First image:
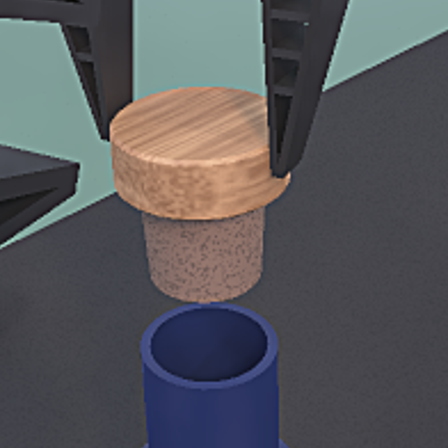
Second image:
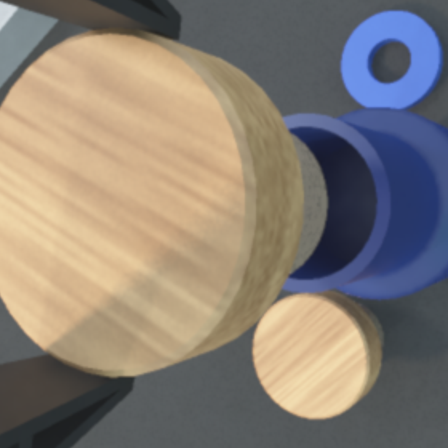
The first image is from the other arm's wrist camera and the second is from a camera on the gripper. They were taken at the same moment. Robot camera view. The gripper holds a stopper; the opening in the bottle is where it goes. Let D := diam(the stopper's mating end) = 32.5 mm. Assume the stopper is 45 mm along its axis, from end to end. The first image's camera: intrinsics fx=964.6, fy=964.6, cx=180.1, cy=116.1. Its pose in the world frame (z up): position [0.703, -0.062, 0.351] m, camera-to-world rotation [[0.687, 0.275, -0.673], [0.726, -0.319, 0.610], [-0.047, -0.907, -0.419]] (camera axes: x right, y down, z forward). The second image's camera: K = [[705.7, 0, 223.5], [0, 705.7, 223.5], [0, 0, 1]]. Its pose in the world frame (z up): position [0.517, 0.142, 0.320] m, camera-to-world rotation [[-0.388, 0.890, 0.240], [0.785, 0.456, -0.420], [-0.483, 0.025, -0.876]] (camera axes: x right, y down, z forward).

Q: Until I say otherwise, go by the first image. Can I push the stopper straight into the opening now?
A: Yes. It's lined up and straight, so slide it straight in.
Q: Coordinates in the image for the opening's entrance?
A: (208,342)
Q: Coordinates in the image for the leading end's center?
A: (205,269)
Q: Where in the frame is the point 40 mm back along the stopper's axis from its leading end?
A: (200,136)
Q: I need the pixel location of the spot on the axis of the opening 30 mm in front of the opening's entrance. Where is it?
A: (205,252)
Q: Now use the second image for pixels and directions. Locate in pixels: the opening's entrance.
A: (302,203)
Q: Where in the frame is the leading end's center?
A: (250,203)
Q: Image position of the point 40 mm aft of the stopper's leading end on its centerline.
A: (118,203)
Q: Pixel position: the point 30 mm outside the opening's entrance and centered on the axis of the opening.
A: (237,203)
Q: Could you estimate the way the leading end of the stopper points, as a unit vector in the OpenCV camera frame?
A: [0.48, -0.03, 0.88]
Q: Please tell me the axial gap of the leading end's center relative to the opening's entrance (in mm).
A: 25 mm
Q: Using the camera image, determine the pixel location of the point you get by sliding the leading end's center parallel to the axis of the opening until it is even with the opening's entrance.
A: (301,203)
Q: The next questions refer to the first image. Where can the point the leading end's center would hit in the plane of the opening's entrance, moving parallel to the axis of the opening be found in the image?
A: (208,342)
